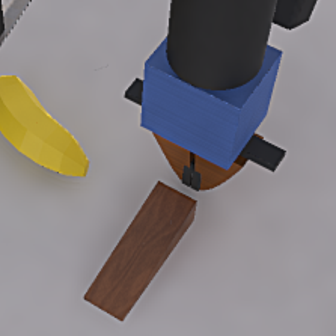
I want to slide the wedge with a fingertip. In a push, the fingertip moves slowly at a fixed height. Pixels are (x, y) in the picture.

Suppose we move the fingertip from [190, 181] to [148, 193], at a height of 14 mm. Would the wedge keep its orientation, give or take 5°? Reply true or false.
false

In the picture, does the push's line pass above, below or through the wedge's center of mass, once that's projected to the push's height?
Above it

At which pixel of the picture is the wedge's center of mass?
[149, 239]

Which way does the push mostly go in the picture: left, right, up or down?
left
